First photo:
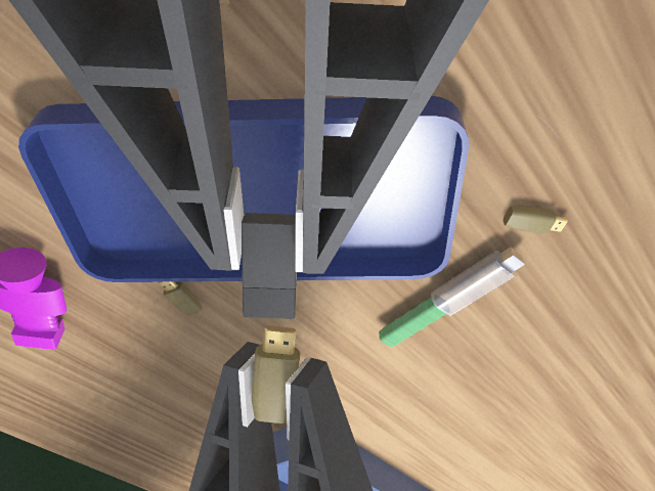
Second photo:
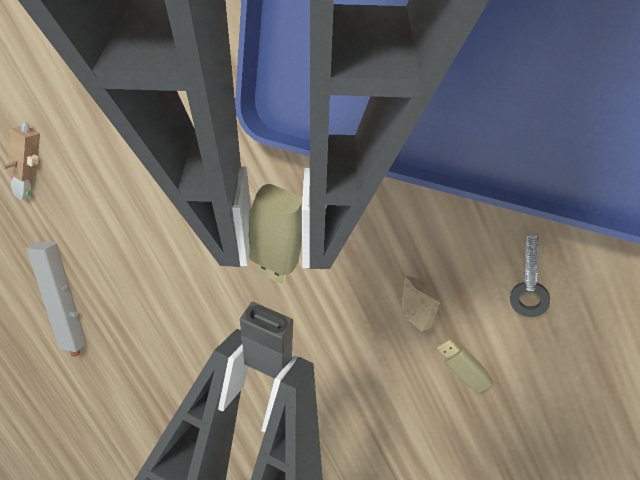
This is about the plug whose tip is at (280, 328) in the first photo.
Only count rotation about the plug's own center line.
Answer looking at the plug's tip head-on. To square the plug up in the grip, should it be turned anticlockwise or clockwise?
clockwise
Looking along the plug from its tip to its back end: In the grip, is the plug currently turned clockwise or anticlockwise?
anticlockwise
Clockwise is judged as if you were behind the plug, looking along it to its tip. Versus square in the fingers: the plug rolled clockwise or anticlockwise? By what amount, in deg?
clockwise, 23°
